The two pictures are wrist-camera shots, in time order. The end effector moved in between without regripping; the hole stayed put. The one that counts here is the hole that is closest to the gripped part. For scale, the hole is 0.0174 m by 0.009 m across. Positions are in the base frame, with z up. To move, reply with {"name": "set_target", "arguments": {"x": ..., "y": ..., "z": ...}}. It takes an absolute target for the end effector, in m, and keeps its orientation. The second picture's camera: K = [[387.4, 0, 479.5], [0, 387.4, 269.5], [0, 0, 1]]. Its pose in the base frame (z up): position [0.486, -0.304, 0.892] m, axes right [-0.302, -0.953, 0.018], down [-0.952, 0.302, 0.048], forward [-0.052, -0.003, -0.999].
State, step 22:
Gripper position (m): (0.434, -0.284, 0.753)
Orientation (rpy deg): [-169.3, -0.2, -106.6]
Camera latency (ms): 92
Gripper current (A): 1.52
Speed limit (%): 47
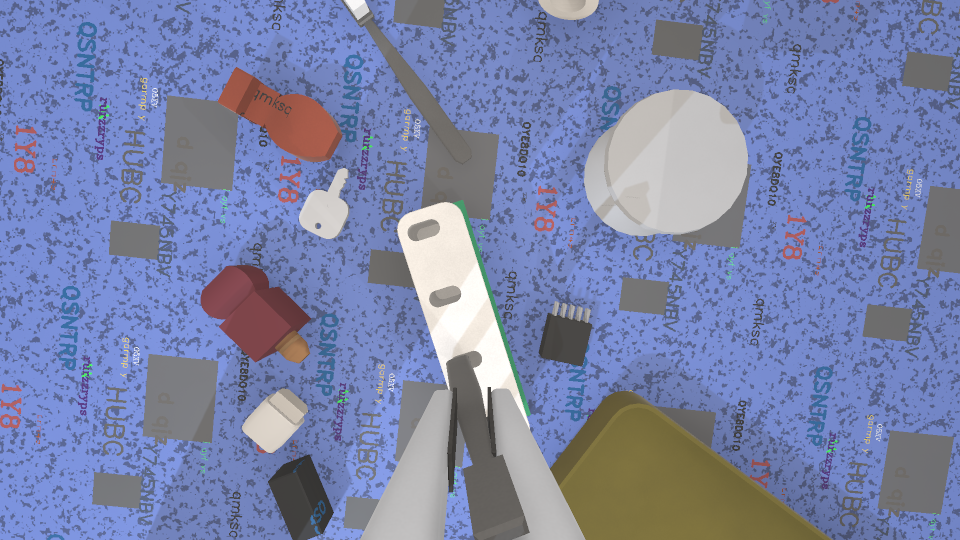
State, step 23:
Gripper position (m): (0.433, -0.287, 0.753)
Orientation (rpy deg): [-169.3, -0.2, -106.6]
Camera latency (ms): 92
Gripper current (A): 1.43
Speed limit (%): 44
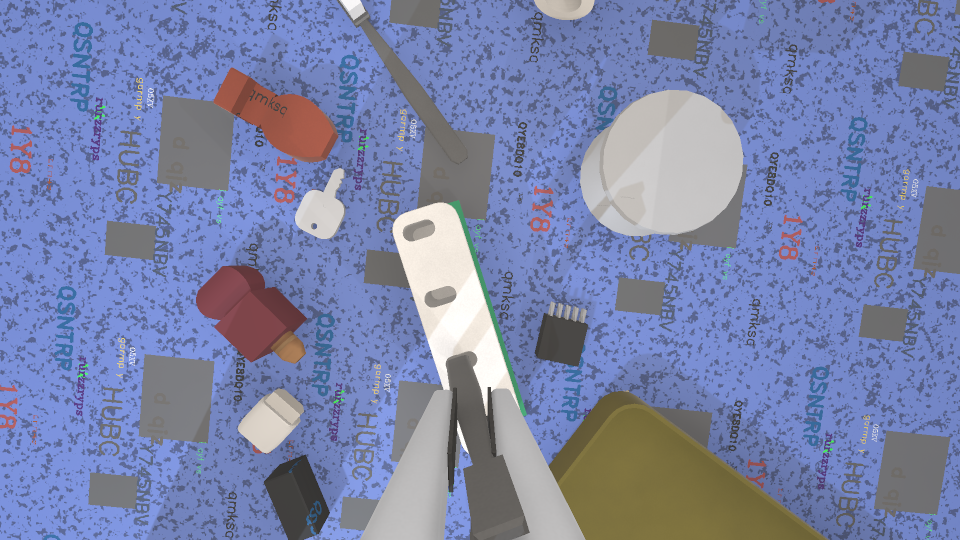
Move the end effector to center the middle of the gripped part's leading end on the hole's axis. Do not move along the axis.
{"name": "set_target", "arguments": {"x": 0.431, "y": -0.289, "z": 0.753}}
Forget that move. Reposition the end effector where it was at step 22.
{"name": "set_target", "arguments": {"x": 0.434, "y": -0.284, "z": 0.753}}
